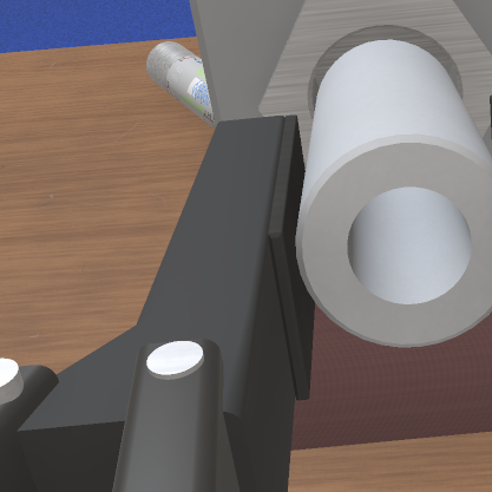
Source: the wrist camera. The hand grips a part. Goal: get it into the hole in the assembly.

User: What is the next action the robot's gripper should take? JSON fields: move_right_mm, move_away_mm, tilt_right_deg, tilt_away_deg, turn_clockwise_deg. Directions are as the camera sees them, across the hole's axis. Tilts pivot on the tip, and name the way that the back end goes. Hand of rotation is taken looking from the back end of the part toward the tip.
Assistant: {"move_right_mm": -0.1, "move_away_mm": -0.2, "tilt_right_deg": -1, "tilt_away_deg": 15, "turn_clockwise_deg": 0}
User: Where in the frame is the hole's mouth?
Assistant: (385,97)
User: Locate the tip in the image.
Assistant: (386,111)
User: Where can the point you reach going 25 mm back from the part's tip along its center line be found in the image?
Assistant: (392,145)
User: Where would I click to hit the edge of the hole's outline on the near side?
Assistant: (379,29)
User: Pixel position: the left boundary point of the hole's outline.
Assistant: (312,104)
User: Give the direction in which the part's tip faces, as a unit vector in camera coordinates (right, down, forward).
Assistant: [-0.04, -0.31, 0.95]
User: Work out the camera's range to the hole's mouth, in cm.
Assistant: 18.5 cm
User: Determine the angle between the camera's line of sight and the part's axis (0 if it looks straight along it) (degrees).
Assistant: 12
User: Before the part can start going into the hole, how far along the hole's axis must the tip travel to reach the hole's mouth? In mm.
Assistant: 4.8 mm
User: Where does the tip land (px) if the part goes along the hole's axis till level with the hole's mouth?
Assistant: (385,99)
